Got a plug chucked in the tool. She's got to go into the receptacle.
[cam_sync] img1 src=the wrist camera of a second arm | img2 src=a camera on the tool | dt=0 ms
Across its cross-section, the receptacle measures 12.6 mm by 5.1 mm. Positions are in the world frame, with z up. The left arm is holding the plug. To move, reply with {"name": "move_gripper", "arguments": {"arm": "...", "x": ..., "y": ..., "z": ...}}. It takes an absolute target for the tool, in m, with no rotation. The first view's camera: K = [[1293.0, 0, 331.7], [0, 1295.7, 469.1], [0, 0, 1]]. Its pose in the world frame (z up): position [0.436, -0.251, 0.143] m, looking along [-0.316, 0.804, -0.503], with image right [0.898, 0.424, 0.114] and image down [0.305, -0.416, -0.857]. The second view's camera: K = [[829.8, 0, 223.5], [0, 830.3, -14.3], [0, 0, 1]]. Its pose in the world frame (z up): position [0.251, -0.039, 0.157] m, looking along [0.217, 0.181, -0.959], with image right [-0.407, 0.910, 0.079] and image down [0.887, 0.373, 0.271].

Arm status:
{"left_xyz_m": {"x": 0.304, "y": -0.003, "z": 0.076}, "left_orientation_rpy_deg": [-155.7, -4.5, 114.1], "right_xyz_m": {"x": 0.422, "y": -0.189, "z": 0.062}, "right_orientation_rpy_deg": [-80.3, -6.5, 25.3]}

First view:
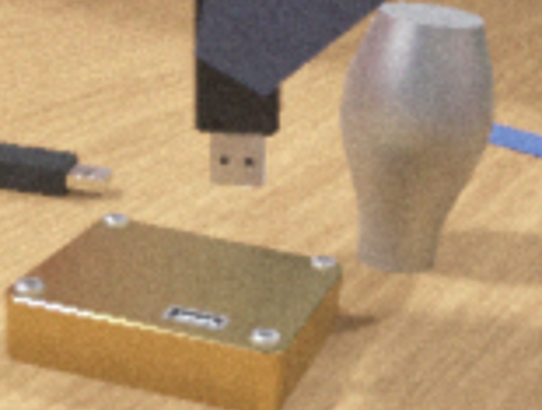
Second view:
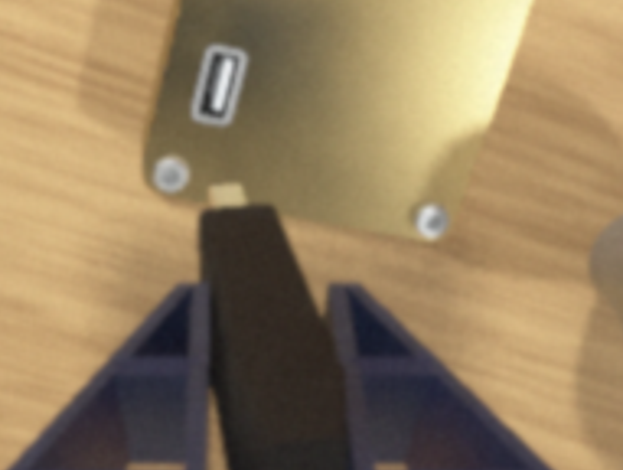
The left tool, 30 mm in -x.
{"name": "move_gripper", "arguments": {"arm": "left", "x": 0.274, "y": -0.003, "z": 0.076}}
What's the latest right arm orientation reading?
[-80.3, -6.5, 25.3]
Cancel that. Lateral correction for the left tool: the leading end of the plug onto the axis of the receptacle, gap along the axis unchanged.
{"name": "move_gripper", "arguments": {"arm": "left", "x": 0.297, "y": -0.005, "z": 0.076}}
